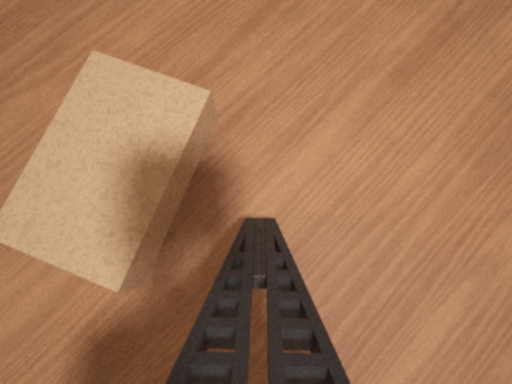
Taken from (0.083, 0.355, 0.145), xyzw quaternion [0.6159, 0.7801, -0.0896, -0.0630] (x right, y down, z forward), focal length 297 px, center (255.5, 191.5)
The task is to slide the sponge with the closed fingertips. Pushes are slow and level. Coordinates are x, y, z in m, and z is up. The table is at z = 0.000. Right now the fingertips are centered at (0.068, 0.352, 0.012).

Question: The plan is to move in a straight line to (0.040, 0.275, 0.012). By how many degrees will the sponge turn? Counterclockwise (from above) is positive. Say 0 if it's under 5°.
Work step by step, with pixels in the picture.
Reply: The push goes from (260, 222) to (119, 130).
In the picture, it goes mostly left.
The center of mass is at (118, 168).
The push's line passes above the center of mass.
Pushing left, above the center of mass, turns it counterclockwise.
Answer: 21

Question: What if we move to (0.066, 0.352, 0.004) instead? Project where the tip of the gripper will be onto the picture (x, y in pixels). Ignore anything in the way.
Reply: (260, 221)
